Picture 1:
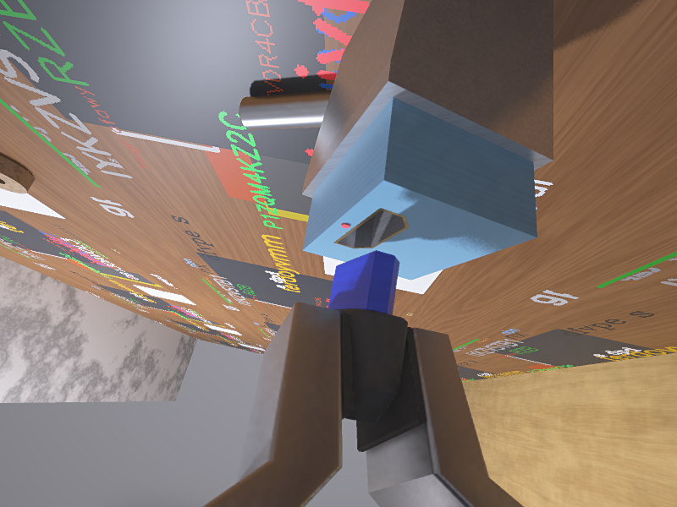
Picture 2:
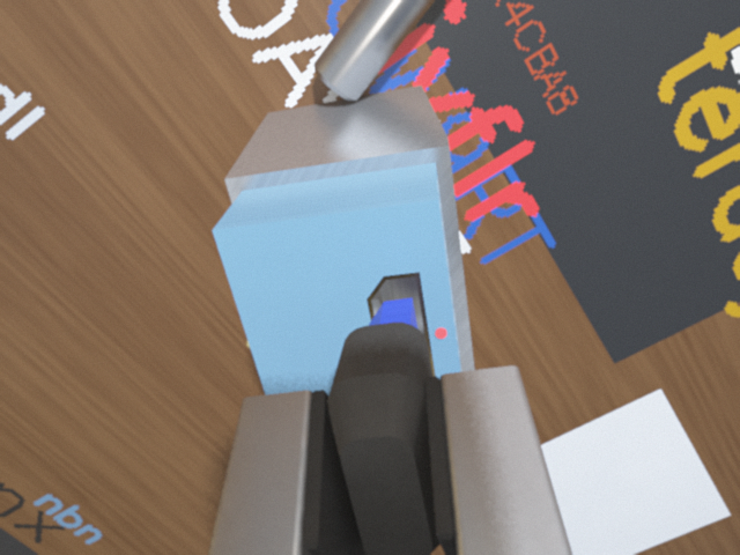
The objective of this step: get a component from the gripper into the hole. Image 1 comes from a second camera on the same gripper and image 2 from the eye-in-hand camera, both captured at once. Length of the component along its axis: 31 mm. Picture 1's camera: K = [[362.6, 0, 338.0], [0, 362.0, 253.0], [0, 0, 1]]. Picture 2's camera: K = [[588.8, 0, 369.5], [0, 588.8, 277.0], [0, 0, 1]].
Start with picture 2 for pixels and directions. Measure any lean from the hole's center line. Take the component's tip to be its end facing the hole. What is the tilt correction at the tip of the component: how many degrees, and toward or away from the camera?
6.1° toward the camera

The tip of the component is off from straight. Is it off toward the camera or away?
away

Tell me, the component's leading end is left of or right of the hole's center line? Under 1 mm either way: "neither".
neither

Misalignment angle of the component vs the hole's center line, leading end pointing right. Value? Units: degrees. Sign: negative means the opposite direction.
1.4

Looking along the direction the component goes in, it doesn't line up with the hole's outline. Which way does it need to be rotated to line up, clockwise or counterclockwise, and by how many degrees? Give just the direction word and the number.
clockwise 1.8

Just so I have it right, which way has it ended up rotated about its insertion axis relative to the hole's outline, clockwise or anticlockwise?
Anticlockwise
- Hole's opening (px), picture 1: (371, 233)
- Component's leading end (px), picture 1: (368, 262)
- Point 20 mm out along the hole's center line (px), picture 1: (361, 318)
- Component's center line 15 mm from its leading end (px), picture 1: (357, 329)
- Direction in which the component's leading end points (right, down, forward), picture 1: [0.18, -0.95, 0.24]
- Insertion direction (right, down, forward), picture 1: [0.14, -0.93, 0.34]
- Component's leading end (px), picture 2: (401, 362)
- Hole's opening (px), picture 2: (401, 336)
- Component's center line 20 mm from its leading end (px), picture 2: (393, 440)
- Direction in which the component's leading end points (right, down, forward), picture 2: [0.10, -0.38, 0.92]
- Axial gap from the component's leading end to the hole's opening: 7.2 mm
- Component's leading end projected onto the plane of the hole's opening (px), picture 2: (402, 336)
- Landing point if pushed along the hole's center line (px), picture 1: (371, 232)
